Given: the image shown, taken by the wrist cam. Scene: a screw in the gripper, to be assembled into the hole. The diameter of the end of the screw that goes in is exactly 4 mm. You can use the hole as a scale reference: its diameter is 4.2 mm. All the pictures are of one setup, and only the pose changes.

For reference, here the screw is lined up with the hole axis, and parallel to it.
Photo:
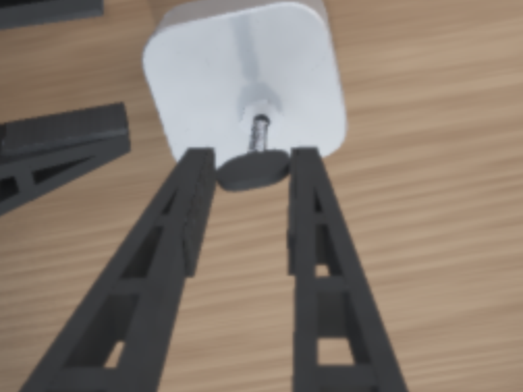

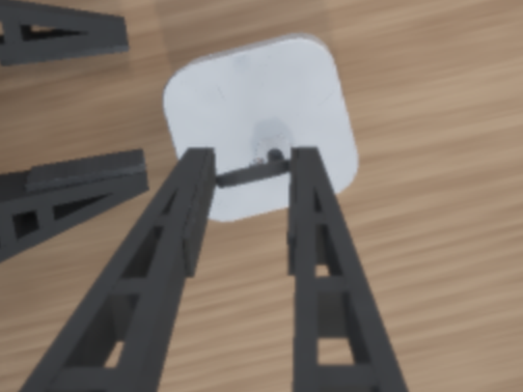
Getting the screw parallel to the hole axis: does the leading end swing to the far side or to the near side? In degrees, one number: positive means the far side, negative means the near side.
-12
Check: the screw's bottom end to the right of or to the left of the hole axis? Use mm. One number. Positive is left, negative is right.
3.2
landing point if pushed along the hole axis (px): [261, 156]
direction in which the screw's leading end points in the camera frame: [-0.04, 0.07, 1.00]

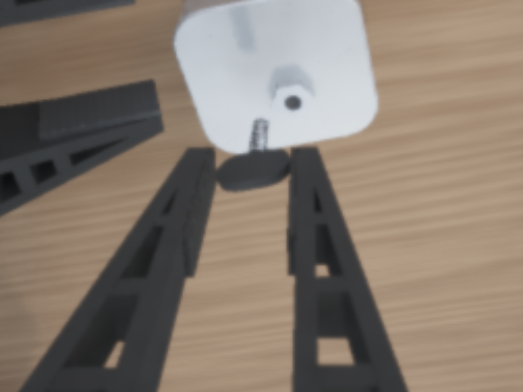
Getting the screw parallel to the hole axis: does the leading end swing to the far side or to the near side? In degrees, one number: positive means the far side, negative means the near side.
-6
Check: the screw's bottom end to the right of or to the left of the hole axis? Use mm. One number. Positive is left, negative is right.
6.7
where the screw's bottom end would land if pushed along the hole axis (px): [262, 111]
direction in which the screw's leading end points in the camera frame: [0.00, -0.42, 0.91]

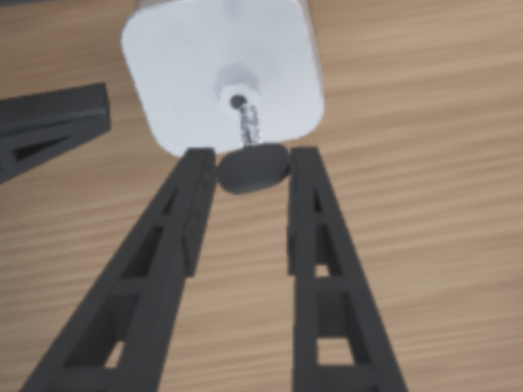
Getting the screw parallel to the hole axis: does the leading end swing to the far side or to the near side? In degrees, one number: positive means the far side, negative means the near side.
11
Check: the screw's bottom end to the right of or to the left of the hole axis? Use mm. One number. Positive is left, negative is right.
-2.4
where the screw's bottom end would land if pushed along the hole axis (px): [250, 95]
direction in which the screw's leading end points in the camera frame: [-0.15, -0.60, 0.79]

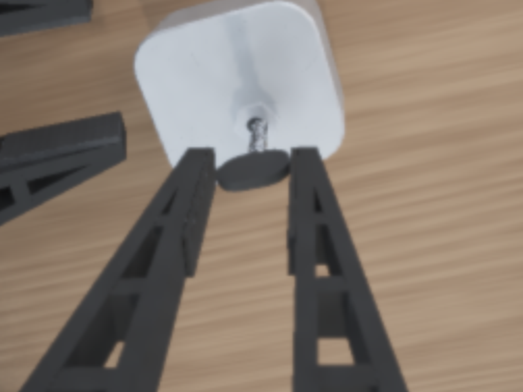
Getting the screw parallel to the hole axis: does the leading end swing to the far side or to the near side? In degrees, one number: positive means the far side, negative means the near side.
1
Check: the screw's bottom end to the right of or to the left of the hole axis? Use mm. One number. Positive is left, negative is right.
-1.2
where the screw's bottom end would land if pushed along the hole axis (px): [260, 127]
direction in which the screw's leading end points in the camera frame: [-0.02, -0.38, 0.92]
